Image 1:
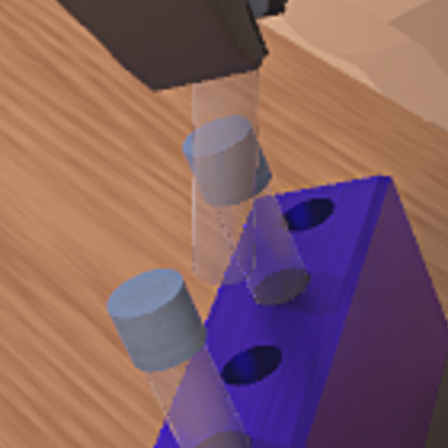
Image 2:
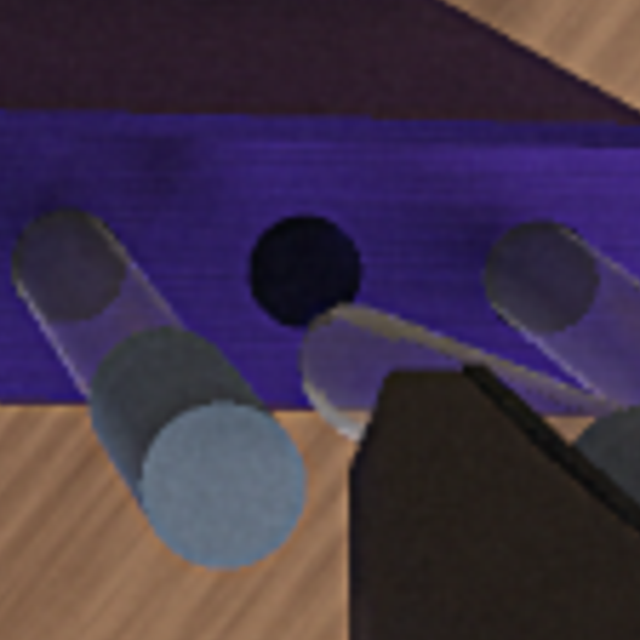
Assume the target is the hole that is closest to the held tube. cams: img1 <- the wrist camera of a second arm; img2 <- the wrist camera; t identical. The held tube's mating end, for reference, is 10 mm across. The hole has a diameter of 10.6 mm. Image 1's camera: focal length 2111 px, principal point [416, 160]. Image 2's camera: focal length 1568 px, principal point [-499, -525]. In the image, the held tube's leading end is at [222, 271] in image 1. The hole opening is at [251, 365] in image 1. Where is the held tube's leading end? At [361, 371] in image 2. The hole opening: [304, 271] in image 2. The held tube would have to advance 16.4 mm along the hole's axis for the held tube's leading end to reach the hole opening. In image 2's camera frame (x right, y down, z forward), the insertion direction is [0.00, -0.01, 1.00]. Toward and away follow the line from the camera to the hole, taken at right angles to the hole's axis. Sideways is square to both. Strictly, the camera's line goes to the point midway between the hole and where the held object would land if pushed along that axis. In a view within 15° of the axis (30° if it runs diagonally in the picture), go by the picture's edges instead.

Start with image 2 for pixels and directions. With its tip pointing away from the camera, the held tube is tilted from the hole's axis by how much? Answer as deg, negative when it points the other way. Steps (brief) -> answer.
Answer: If it were straight, the held tube would be seen about 39° from end-on
It's seen about 20° from end-on
Its rear end leans 39 - 20 = 19° toward the camera, so its tip points away from the camera
So: 19

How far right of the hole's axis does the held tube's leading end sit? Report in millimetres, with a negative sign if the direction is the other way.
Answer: -2.5

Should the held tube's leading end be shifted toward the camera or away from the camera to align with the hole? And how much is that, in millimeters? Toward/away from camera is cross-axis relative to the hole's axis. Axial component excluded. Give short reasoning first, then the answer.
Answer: Image 2: tip at [361, 371], hole at [304, 271]
Image 1: tip at [222, 271], hole at [251, 365]
Let g be the gap along the axis, d the offset away from image 2's camera, and s the offset to the right in image 2
s ≈ -2.5 mm
In image 2 it looks 7.3 mm out along the axis: 0.59 g + 0.81 d + 0.01 s = 7.3
In image 1 it looks 15.7 mm out along the axis: 0.85 g - 0.17 d - 0.5 s = 15.7
Solving: g = 16.4 mm, d = -2.9 mm
So: away, 2.9 mm
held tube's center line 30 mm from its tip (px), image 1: [226, 101]
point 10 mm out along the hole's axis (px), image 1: [230, 317]
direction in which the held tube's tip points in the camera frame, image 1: [-0.06, 0.90, 0.43]
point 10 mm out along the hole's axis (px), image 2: [364, 331]
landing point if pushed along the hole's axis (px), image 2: [263, 269]
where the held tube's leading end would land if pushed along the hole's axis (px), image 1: [257, 351]
